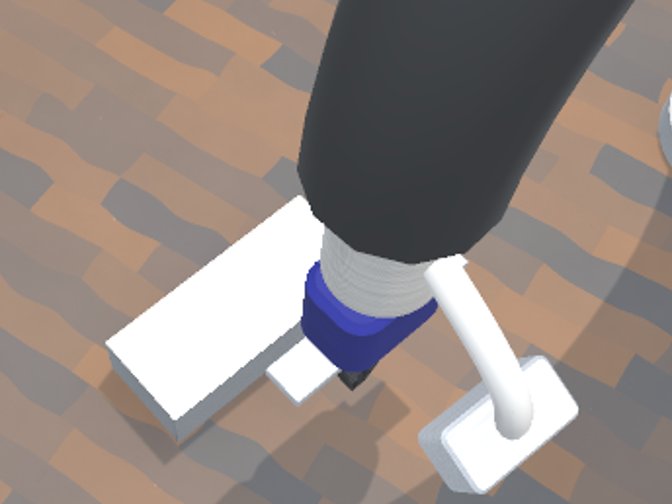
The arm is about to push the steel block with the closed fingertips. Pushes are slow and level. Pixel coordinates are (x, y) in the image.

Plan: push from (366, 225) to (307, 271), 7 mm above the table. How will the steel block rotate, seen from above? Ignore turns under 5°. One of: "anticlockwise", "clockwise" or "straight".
straight
